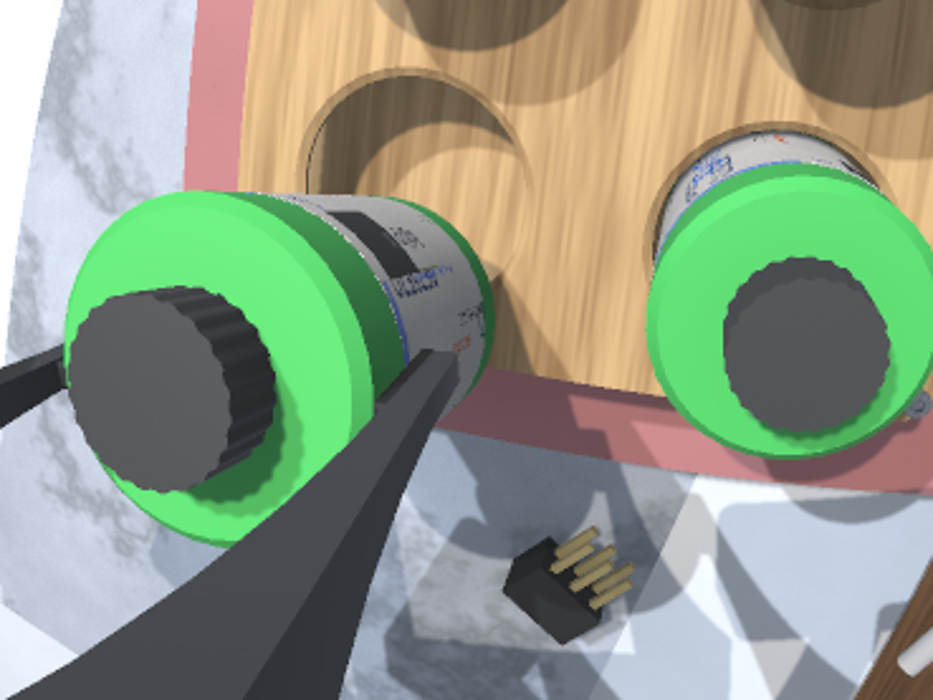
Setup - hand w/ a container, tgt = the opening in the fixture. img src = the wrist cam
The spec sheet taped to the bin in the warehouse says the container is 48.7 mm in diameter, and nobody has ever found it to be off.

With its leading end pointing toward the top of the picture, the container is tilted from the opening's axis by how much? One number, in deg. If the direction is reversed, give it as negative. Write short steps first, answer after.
Leading end at [383, 312]
50 mm back along its center line: [278, 350]
If it were straight, that would be at [278, 408]
The difference has a component of 57.2 px toward the top of the picture
At about 5.89 px/mm, that's 57.2 / 5.89 = 9.7 mm
Its rear end leans asin(9.7 / 50) = 11° that way, so its leading end points toward the bottom of the picture
Final answer: -11

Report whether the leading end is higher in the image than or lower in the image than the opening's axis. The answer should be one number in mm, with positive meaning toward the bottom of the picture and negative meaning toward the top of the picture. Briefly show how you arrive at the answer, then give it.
Leading end at [383, 312], opening at [409, 195]
Gap along the axis ≈ 13.9 mm
Pushed straight in, it lands at [405, 293]
Its miss has a component of 99.0 px toward the bottom of the picture
Scale that way ≈ 4.41 px/mm
Offset = 99.0 / 4.41 = 22.4 mm
Final answer: 22.4

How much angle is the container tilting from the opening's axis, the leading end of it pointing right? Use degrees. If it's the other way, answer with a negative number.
-1

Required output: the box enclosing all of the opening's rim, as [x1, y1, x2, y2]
[302, 76, 525, 308]

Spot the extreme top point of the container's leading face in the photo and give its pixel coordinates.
[385, 206]

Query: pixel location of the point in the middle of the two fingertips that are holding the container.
[272, 349]

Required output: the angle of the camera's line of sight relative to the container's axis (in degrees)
21
